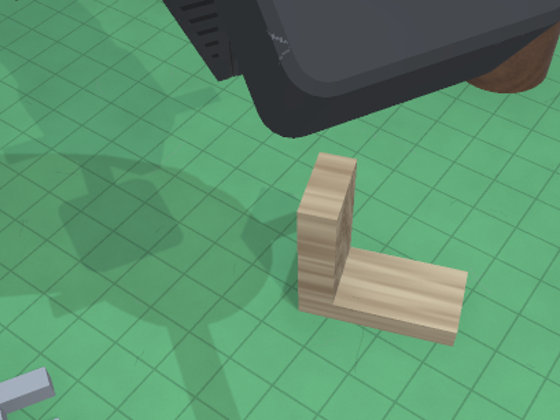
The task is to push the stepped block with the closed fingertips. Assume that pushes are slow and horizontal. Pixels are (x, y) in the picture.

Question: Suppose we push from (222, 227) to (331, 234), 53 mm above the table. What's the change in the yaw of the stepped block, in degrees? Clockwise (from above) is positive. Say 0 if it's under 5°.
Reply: -27
